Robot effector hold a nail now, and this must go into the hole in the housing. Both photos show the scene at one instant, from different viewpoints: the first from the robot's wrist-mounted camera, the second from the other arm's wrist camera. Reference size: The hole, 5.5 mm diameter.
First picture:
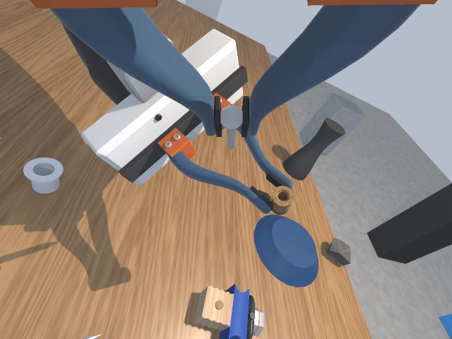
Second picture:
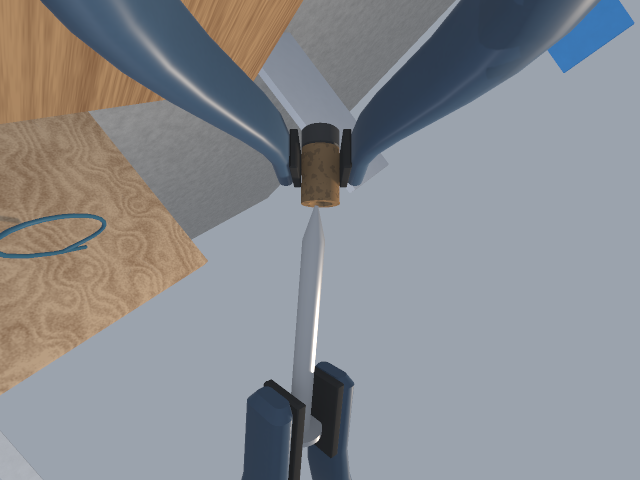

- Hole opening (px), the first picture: (282, 195)
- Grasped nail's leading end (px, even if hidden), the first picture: (231, 148)
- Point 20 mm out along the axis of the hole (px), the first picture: (286, 184)
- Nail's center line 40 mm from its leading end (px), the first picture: (231, 124)
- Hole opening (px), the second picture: (320, 204)
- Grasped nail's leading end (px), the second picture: (316, 205)
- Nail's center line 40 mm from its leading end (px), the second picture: (301, 395)
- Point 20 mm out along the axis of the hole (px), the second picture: (320, 267)
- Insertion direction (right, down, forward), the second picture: [0.00, -1.00, 0.08]
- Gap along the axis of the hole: 8.3 mm
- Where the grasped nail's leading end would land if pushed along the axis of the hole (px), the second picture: (316, 163)
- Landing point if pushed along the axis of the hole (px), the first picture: (232, 154)
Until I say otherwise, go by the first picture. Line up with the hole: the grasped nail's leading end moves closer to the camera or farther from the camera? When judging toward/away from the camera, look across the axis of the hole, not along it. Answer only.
Closer
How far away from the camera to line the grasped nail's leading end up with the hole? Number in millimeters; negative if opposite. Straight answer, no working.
-27.7
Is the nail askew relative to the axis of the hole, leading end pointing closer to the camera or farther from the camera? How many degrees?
Farther, 13 degrees
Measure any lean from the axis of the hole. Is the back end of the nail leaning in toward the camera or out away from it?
toward
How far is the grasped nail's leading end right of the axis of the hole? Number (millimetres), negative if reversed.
-29.2
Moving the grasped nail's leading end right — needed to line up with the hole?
Yes
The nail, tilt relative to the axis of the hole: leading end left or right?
Left
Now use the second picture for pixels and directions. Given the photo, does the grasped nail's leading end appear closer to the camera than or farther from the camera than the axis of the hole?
Closer
